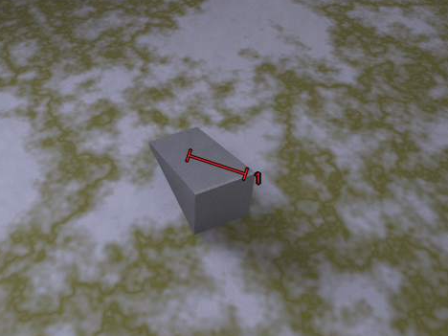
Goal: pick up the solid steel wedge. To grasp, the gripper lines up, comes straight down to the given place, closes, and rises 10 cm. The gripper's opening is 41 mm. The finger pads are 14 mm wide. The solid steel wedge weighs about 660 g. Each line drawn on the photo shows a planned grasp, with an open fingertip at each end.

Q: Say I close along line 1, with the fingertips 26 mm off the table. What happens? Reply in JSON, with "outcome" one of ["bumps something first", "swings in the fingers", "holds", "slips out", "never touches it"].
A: {"outcome": "bumps something first"}
